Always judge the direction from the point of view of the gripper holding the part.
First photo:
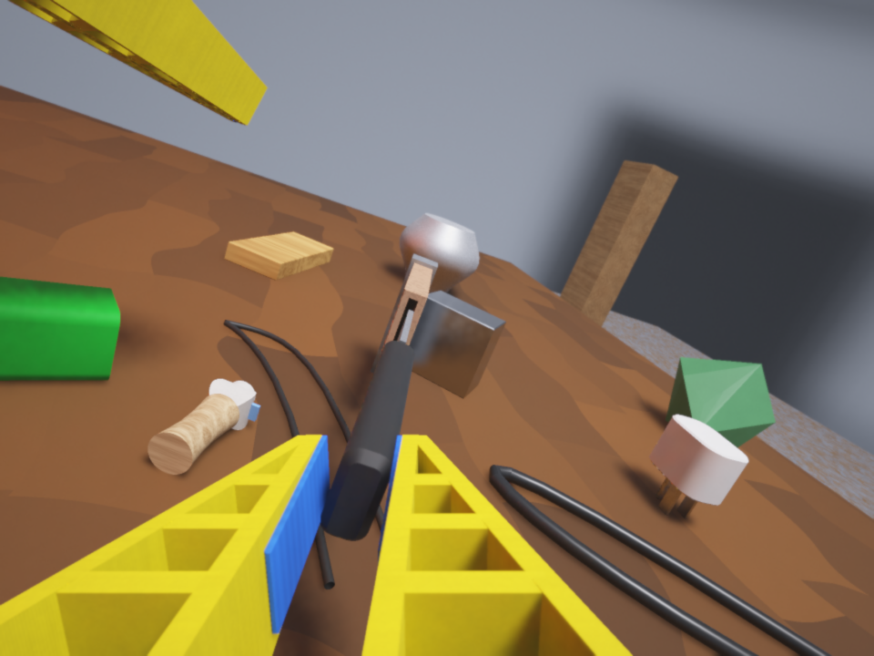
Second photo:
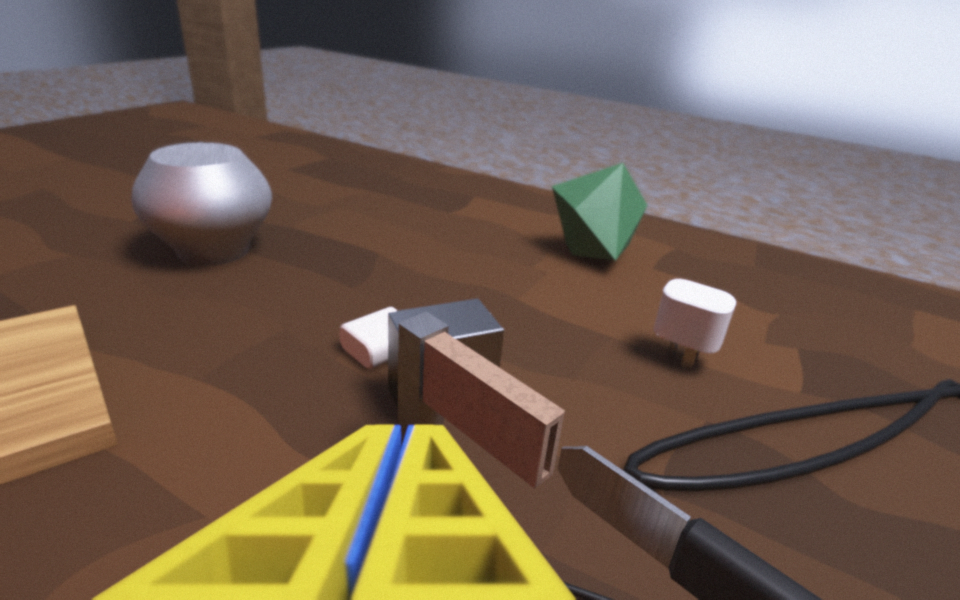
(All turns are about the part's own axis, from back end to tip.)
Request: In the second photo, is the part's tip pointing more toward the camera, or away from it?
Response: away

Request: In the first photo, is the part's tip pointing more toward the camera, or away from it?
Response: away

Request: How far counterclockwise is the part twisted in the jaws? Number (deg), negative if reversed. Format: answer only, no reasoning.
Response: -21

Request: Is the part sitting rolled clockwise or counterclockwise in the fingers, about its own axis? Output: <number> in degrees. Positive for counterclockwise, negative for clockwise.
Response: -21
